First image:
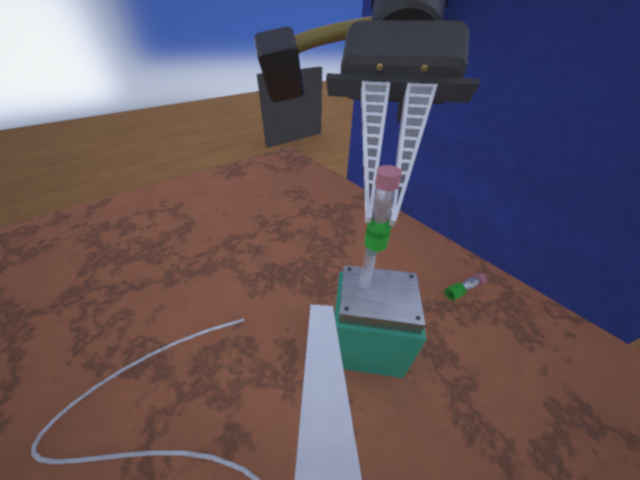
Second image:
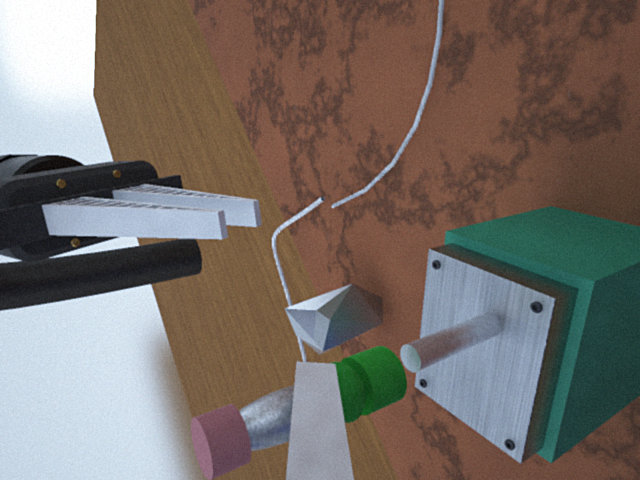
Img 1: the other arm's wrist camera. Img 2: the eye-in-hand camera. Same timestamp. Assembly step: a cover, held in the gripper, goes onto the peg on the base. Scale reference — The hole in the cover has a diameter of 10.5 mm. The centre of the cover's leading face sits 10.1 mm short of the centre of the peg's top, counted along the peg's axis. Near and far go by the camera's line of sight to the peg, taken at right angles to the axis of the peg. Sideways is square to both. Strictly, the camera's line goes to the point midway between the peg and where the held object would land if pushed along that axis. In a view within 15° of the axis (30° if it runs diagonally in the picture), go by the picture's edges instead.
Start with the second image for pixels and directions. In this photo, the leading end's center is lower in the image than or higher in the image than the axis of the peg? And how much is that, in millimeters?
1.5 mm lower
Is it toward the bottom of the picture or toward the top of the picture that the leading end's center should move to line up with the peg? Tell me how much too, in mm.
1.5 mm up
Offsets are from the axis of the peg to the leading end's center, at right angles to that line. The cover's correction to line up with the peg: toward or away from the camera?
Toward
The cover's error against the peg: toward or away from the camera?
Away
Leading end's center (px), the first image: (375, 243)
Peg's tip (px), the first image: (371, 252)
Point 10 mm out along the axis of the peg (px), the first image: (372, 243)
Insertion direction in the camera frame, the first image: [-0.01, 0.74, 0.67]
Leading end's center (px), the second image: (387, 373)
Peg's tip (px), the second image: (410, 358)
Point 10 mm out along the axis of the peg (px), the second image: (388, 367)
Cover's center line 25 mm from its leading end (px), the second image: (326, 397)
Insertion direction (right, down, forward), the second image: [0.83, -0.17, 0.53]
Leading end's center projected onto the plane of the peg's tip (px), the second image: (409, 363)
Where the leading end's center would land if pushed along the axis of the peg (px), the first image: (373, 252)
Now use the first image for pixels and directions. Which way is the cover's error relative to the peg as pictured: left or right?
Right
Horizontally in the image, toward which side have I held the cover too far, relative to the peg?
The right.
